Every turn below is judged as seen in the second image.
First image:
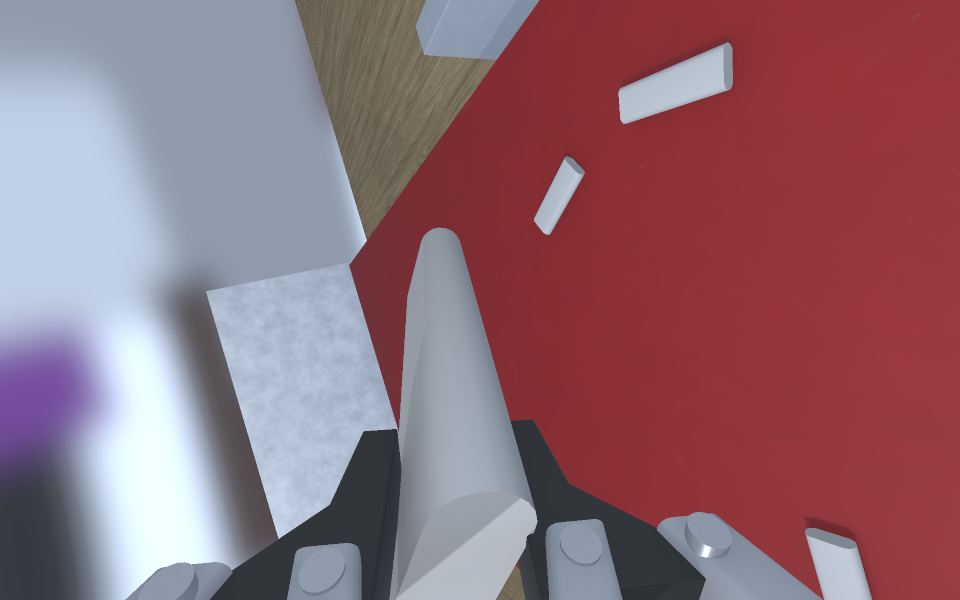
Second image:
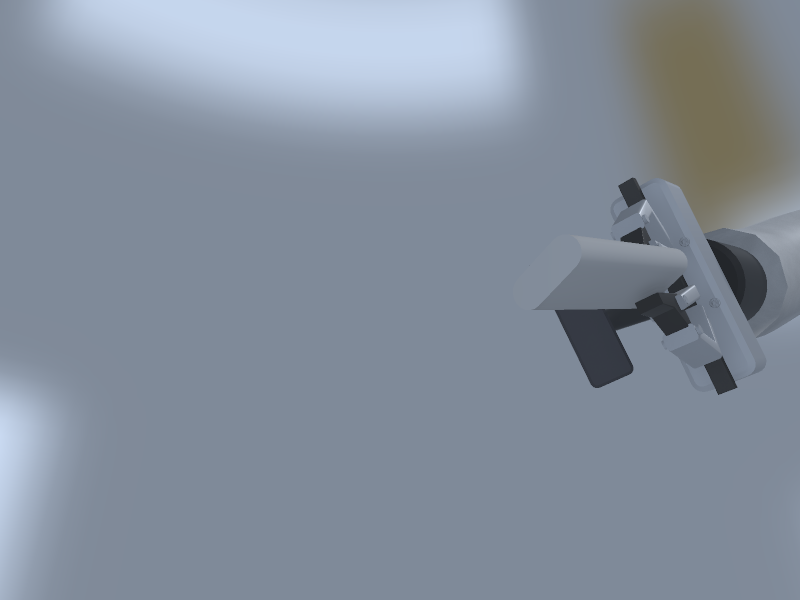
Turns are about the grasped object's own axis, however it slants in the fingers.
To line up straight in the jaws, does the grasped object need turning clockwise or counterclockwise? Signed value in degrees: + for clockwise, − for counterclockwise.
17.1
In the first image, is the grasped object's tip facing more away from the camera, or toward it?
Away
